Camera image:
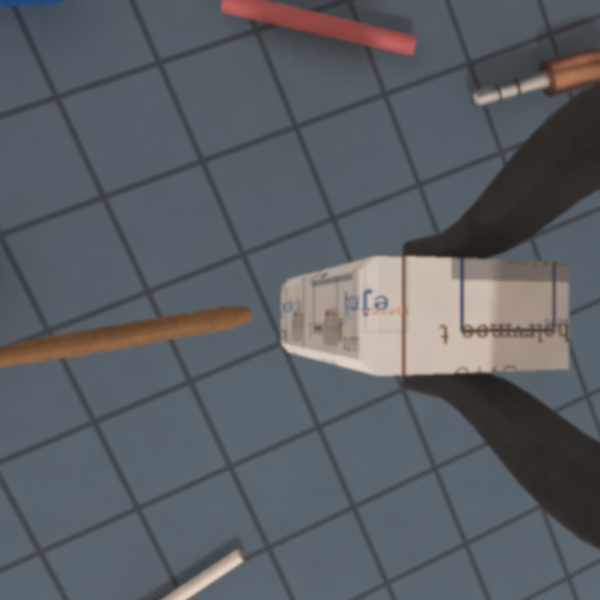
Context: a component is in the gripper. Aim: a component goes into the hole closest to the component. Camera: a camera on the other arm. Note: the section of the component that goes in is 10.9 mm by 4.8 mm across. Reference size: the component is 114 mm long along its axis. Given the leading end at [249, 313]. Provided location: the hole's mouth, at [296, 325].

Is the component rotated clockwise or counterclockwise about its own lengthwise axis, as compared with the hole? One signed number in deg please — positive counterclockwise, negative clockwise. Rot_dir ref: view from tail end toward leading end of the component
3
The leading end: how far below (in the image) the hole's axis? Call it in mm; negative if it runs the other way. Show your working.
Leading end at [249, 313], hole at [296, 325]
Gap along the axis ≈ 9.7 mm
Pushed straight in, it lands at [293, 313]
Its miss has a component of 11.3 px up in the image
Scale that way ≈ 4.45 px/mm
Offset = 11.3 / 4.45 = 2.5 mm
=> -2.5
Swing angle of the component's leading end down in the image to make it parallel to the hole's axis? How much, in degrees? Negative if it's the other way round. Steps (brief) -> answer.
Leading end at [249, 313]
30 mm back along its center line: [103, 339]
If it were straight, that would be at [100, 313]
The difference has a component of 25.4 px down in the image
At about 4.84 px/mm, that's 25.4 / 4.84 = 5.2 mm
Its tail end leans asin(5.2 / 30) = 10° that way, so its leading end points up in the image
=> 10
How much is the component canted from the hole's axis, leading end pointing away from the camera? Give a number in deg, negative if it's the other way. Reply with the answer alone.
-4
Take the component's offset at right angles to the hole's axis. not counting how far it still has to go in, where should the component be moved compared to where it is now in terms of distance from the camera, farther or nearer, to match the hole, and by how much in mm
nearer, 3.8 mm
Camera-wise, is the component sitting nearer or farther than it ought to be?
farther
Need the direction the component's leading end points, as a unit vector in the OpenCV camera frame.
[0.94, -0.18, 0.31]
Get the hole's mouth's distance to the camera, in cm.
15.0 cm
